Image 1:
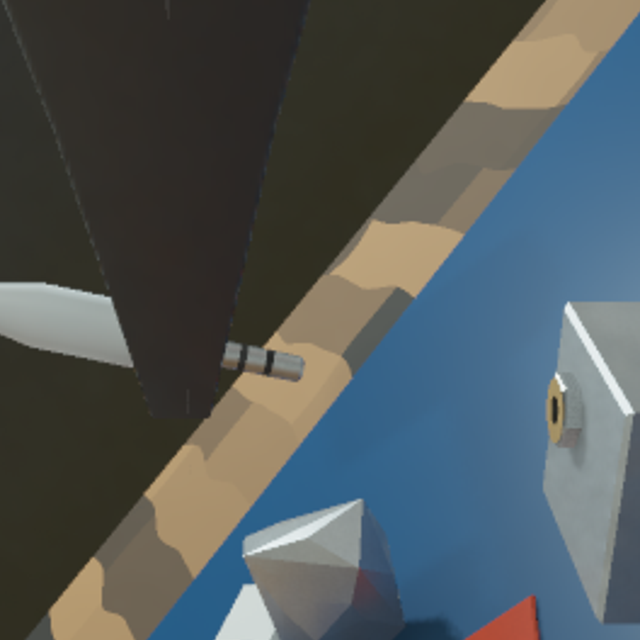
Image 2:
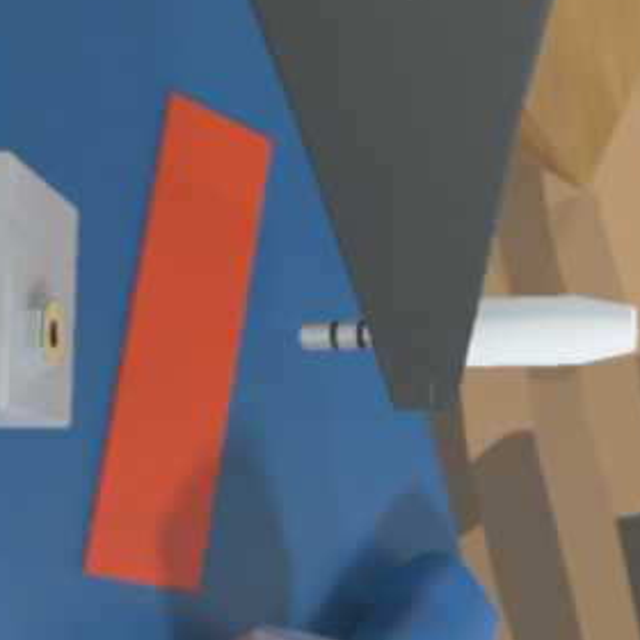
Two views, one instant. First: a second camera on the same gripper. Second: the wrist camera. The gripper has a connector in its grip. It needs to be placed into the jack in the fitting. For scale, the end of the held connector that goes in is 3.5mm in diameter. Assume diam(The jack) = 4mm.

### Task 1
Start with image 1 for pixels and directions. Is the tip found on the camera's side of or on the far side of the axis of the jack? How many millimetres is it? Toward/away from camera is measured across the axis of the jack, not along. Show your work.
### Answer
Image 1: tip at (302, 370), jack at (555, 410)
Image 2: tip at (302, 336), jack at (53, 334)
Let g be the gap along the axis, d the offset away from image 1's camera, and s the offset downward in image 1
s ≈ -5.3 mm
In image 1 it looks 32.3 mm out along the axis: 0.97 g + 0.24 d = 32.3
In image 2 it looks 0.3 mm across the axis (down is positive): 0.95 d - 0.31 s = 0.3
Solving: g = 33.6 mm, d = -1.4 mm
Answer: 1.4 mm to the camera's side
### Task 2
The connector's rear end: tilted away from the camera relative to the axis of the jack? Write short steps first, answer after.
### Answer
If it were straight, the connector would be seen about 87° from end-on
It's seen about 82° from end-on
Its rear end leans 87 - 82 = 5° towards the camera, so its tip points away from the camera
Answer: No
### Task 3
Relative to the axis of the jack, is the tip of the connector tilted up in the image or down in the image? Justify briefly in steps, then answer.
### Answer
Tip at (302, 370)
30 mm back along its center line: (78, 323)
If it were straight, that would be at (74, 369)
The difference has a component of 45.6 px up in the image
At about 7.68 px/mm, that's 45.6 / 7.68 = 5.9 mm
Its rear end leans asin(5.9 / 30) = 11° that way, so its tip points down in the image
Answer: Down
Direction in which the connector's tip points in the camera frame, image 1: [0.98, 0.20, 0.09]
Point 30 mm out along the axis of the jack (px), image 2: (280, 333)
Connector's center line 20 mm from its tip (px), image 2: (454, 332)
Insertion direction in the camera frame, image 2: [-1.00, 0.00, 0.00]
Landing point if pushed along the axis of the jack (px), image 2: (40, 336)
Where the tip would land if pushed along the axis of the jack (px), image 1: (557, 370)
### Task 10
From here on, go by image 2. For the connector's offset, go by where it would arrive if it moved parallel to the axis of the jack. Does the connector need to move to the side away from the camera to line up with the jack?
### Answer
Yes
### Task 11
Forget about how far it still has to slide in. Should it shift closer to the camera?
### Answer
No
